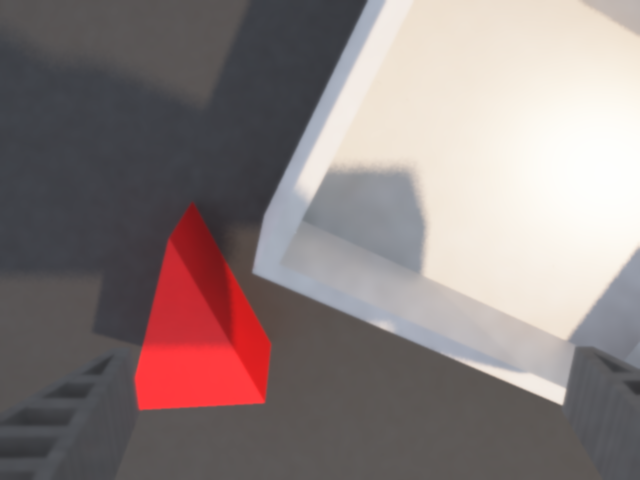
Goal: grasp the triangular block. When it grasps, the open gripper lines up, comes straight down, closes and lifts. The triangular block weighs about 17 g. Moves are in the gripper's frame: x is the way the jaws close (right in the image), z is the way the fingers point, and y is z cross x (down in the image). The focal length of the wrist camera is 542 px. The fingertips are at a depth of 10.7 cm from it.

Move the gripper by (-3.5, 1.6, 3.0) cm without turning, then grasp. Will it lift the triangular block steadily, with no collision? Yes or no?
Yes

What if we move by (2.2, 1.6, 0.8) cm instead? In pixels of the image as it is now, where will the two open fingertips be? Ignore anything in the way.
(252, 415) and (632, 413)

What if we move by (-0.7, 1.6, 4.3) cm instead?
(162, 336) and (467, 335)

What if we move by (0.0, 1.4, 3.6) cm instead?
(180, 343) and (498, 342)

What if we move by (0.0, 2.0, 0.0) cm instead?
(146, 461) and (550, 457)

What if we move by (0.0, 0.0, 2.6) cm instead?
(166, 316) and (520, 315)
